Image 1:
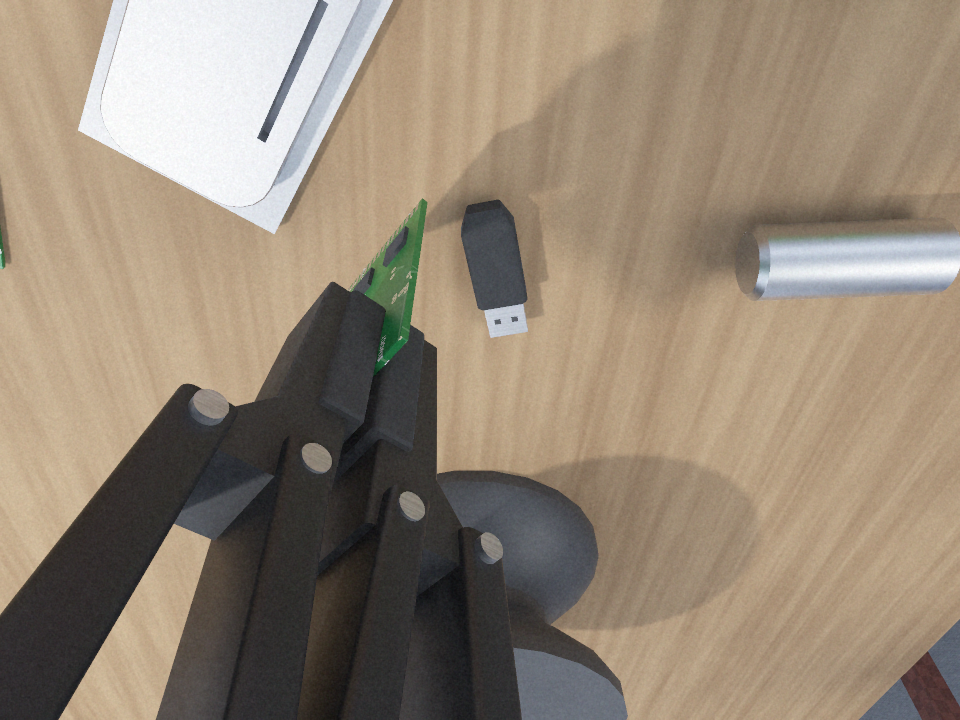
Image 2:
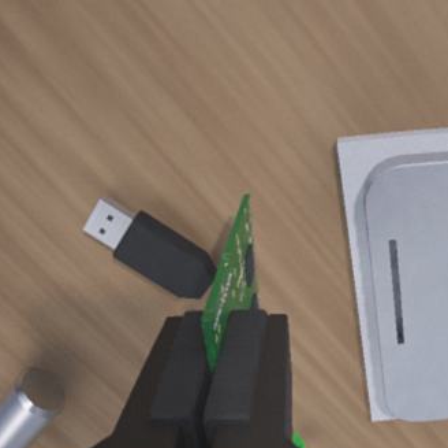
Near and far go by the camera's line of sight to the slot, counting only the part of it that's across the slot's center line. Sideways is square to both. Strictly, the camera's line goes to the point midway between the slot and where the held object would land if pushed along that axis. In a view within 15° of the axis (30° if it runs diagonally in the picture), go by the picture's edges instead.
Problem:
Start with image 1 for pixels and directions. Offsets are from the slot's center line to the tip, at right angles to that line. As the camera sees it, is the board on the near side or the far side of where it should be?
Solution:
the far side

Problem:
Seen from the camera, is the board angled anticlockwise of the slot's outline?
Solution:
No

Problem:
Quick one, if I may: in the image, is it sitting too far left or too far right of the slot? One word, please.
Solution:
right

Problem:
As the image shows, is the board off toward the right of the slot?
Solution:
Yes

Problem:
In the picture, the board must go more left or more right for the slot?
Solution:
More left
